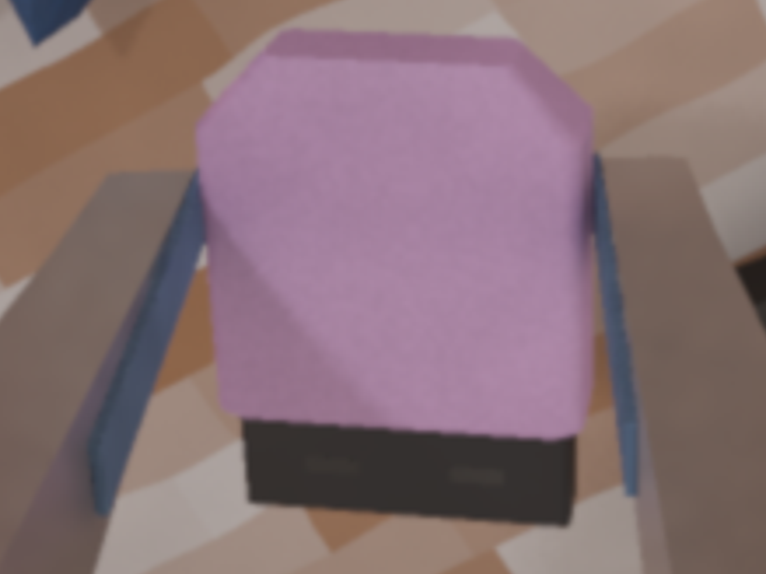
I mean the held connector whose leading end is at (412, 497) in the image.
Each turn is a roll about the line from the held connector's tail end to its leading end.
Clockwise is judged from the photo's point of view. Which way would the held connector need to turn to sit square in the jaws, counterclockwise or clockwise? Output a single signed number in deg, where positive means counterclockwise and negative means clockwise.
10
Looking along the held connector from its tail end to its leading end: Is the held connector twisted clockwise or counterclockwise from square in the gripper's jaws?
clockwise
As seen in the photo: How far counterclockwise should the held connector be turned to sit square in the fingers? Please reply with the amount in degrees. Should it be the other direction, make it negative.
10
